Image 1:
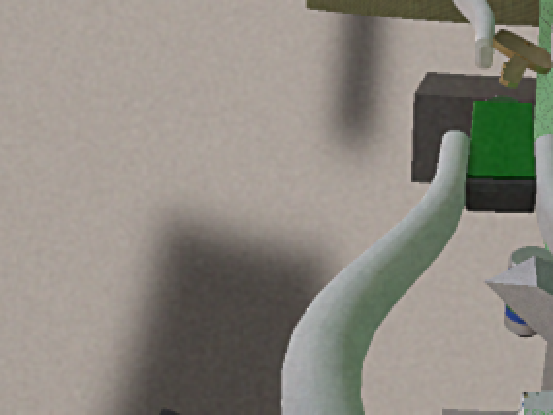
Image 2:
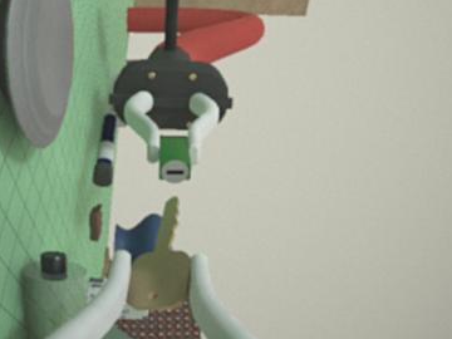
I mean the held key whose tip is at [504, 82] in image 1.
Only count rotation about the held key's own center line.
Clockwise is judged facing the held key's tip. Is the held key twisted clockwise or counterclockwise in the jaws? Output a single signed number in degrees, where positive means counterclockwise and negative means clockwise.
-26

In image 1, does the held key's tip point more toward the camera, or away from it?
Toward

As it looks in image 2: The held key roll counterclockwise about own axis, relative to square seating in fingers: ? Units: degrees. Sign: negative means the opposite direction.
26

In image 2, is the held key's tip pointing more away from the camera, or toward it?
Away
